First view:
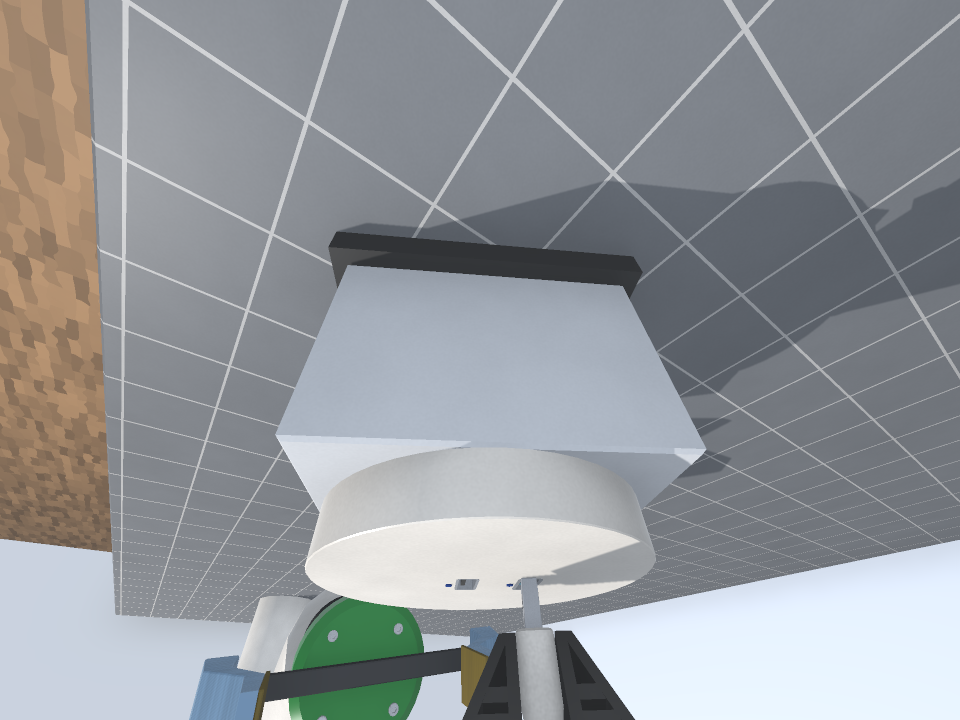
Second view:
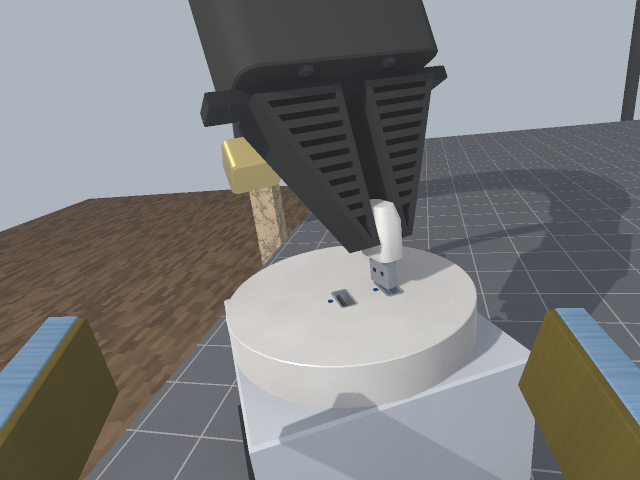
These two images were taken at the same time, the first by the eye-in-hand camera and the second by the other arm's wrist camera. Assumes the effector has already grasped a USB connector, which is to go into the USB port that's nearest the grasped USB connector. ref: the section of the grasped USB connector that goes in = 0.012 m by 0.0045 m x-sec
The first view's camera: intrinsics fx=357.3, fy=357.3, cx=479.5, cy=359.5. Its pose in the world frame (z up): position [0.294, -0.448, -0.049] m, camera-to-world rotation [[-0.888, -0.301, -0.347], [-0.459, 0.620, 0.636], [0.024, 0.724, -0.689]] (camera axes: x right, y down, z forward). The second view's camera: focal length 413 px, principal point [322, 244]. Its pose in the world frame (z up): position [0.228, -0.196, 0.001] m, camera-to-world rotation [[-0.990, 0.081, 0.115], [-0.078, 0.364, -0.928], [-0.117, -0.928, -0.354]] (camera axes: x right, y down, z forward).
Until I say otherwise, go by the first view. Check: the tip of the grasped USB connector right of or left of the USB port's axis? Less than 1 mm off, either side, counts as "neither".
neither
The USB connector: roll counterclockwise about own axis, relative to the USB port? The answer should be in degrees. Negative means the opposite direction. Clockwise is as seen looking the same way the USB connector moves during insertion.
+10.3
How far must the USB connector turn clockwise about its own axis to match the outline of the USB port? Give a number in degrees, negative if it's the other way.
+10.3
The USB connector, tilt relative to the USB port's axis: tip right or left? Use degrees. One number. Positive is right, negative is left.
-0.1
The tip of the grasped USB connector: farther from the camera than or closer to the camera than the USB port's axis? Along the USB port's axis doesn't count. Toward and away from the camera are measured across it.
closer
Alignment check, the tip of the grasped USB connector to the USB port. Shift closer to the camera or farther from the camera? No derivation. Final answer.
farther
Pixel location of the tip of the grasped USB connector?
[528, 582]
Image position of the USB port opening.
[526, 584]
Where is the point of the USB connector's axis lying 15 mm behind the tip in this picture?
[534, 646]
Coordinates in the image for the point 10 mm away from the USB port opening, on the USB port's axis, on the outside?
[530, 624]
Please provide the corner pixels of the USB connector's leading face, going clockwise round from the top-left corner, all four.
[520, 577], [536, 577], [535, 587], [520, 587]
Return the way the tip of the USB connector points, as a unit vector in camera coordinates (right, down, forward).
[-0.03, -0.72, 0.70]
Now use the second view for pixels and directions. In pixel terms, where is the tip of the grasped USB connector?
[383, 283]
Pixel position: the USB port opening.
[388, 286]
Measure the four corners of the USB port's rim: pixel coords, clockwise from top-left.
[375, 282], [387, 279], [401, 292], [389, 295]
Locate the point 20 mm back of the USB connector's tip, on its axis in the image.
[380, 236]
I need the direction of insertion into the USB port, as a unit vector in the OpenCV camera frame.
[0.12, 0.93, 0.35]
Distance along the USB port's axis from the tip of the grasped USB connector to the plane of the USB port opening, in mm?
0.2 mm
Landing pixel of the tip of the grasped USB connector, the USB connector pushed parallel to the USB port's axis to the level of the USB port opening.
[384, 283]
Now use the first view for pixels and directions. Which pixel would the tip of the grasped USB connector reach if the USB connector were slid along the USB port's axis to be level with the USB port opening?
[528, 581]
